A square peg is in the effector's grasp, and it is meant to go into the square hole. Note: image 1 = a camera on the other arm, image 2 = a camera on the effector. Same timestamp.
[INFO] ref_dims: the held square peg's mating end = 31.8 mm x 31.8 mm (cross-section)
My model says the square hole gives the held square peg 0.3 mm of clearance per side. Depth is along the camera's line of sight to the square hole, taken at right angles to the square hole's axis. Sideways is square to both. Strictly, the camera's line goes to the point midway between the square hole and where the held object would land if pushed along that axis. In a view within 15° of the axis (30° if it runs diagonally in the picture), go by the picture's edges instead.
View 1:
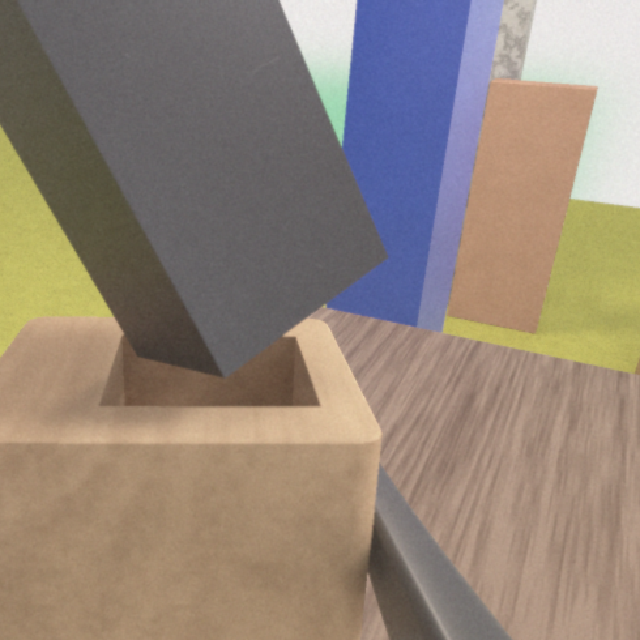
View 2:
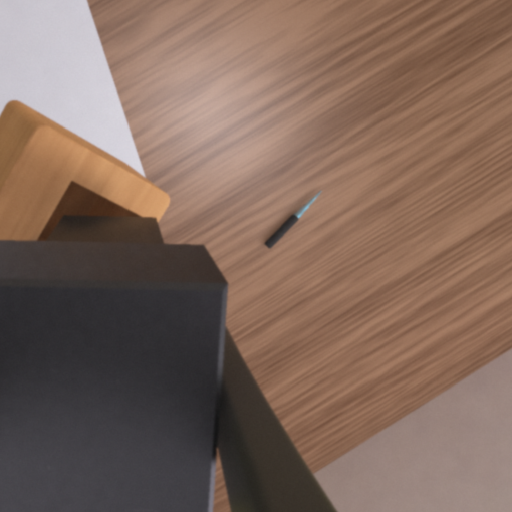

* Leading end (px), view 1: (253, 310)
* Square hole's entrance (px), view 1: (209, 366)
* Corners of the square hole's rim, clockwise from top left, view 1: (122, 335), (295, 336), (321, 406), (98, 406)
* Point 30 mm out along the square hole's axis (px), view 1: (211, 180)
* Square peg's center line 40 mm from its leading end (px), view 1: (128, 67)
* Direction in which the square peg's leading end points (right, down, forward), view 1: [0.45, 0.82, 0.35]
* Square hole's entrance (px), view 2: (85, 238)
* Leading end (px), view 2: (109, 260)
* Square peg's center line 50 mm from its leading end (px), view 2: (103, 305)
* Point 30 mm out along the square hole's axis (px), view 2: (118, 276)
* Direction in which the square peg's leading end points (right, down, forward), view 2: [-0.01, -0.24, 0.97]
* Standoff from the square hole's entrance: 10 mm
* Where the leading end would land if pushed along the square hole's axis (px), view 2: (98, 248)
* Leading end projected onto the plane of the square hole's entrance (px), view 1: (252, 370)
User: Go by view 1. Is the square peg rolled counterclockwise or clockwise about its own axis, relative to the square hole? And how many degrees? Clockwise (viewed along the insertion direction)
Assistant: Counterclockwise, 30 deg
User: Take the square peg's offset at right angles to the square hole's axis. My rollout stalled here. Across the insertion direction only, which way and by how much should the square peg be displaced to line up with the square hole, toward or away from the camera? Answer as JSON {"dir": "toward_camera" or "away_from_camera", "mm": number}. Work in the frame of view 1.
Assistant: {"dir": "away_from_camera", "mm": 1}
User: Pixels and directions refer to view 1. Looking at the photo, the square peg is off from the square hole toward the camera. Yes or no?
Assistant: Yes
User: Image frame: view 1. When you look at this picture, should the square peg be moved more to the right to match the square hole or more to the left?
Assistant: left
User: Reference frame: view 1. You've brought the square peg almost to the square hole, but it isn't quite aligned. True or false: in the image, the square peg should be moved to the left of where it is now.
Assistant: True
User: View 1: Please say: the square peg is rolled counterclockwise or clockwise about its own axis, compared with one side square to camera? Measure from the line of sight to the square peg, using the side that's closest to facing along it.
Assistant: Counterclockwise
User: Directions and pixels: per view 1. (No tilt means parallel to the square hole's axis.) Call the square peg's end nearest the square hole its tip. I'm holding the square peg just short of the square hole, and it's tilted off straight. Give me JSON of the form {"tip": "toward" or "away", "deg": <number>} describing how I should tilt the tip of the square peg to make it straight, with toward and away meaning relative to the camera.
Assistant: {"tip": "toward", "deg": 2}
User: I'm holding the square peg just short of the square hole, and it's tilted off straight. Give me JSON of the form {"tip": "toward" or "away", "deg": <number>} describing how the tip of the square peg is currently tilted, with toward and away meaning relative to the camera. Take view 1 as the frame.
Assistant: {"tip": "away", "deg": 2}
